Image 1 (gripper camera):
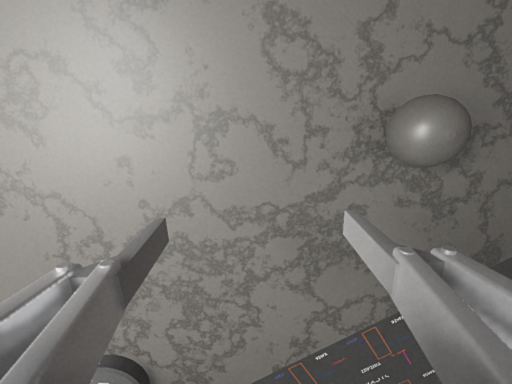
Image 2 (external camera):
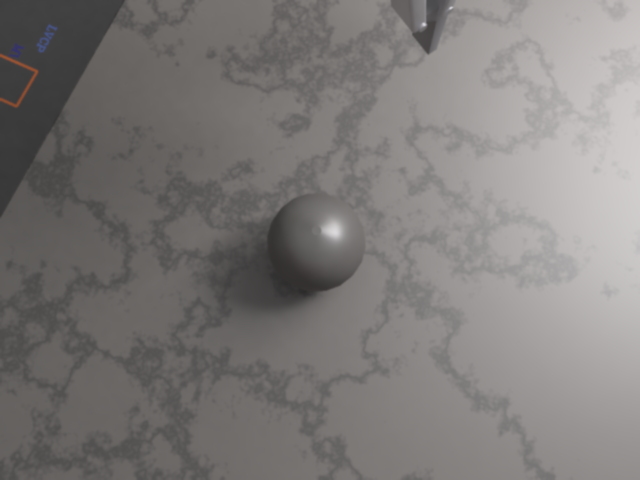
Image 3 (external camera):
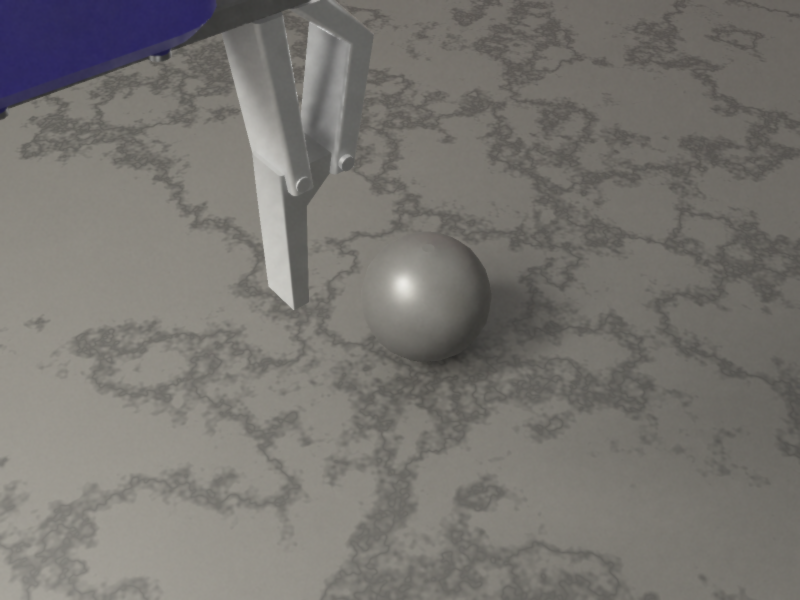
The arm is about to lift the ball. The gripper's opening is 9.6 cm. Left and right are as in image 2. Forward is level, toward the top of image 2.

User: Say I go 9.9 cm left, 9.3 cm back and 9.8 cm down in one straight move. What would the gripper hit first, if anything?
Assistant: The ball
